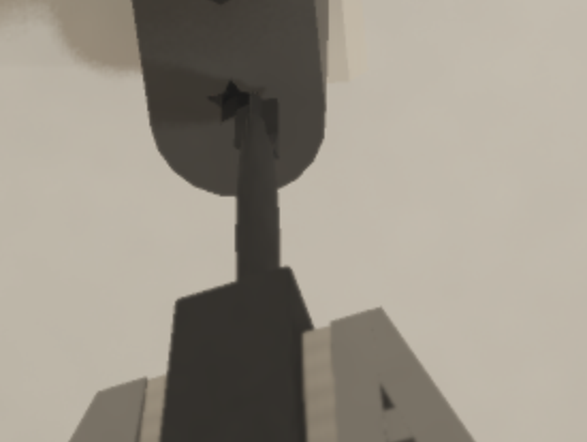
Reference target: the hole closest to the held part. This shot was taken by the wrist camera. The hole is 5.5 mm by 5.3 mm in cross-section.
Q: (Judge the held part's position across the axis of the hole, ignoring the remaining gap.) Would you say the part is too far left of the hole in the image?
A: No
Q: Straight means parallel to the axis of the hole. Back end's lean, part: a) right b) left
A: a
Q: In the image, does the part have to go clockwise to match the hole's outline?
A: Yes.
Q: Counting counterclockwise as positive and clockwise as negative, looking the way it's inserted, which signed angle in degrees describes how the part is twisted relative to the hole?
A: 13°
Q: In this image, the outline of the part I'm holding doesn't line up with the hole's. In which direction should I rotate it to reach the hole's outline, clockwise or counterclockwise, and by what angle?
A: Clockwise, 13°.
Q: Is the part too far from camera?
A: No
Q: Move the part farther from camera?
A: Yes
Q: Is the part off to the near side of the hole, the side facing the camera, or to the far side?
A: near
